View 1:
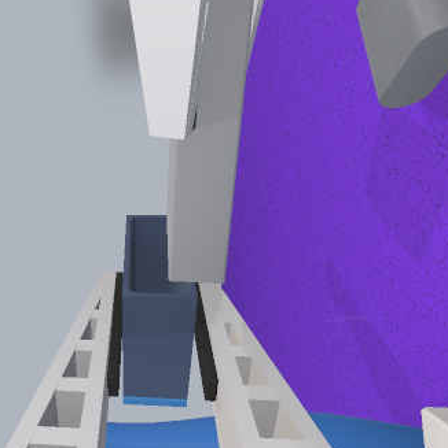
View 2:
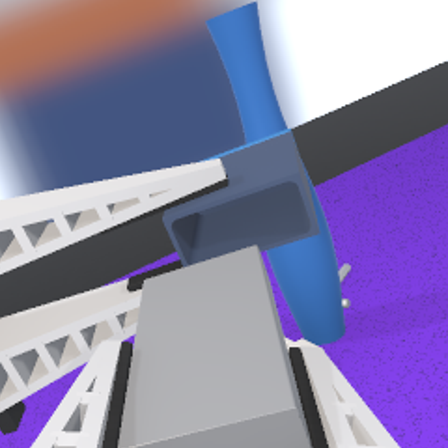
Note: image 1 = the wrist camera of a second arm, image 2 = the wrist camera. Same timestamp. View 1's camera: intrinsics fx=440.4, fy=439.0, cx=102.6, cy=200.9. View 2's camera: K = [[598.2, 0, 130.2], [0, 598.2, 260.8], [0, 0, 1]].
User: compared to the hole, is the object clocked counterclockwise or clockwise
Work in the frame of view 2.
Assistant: clockwise
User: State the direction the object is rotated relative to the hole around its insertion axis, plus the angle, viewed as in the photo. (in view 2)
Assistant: clockwise, 2.3°
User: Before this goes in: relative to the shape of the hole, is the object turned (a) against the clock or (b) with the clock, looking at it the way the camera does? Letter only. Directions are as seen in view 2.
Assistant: b
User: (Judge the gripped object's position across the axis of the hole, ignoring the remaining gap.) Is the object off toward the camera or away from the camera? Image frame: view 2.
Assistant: away from the camera
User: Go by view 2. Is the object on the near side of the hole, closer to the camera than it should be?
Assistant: No
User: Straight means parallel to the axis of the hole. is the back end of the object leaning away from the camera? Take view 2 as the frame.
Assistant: no
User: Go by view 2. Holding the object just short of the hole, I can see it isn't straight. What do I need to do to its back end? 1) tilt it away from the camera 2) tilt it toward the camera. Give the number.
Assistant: 1
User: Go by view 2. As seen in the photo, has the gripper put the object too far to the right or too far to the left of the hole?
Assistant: It has put it too far to the left.
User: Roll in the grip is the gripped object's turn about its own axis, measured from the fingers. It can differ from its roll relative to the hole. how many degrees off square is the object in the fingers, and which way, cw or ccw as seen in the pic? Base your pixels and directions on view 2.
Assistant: 20.6° ccw
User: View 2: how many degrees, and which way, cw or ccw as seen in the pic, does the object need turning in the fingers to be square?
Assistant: 20.6° cw
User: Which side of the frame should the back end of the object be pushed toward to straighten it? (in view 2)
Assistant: Left
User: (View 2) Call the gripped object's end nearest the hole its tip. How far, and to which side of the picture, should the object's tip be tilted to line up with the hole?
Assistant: 4.9° to the right
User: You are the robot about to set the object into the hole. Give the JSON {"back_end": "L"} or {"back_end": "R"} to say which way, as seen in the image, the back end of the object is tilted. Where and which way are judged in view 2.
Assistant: {"back_end": "R"}
